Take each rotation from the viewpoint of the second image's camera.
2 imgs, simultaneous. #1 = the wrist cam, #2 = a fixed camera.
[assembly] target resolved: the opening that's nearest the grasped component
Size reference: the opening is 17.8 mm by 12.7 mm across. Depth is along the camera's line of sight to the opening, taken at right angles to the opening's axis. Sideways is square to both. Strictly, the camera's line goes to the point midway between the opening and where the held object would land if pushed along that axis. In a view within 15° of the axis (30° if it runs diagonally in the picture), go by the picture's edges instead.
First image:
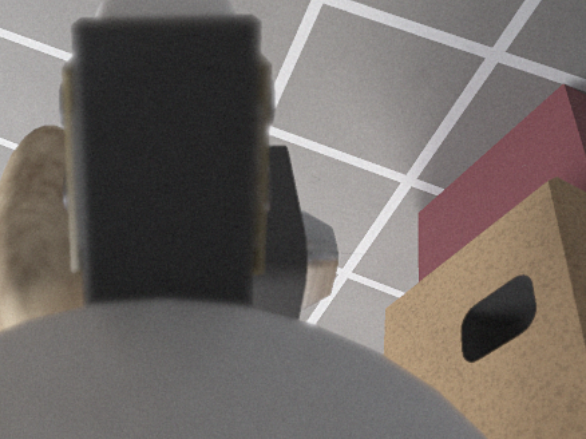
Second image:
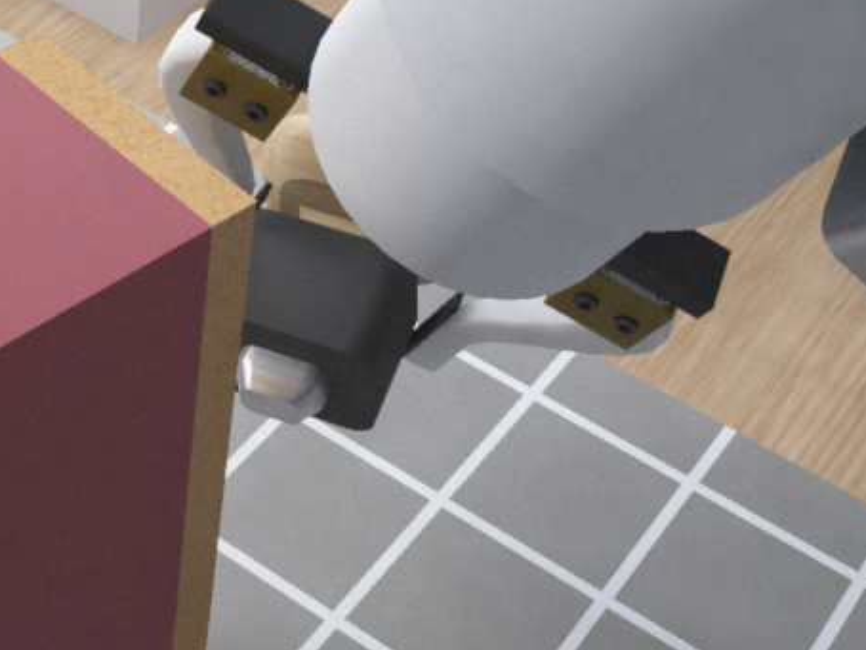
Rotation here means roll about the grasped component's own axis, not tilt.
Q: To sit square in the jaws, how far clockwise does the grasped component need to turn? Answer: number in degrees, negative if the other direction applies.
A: 25
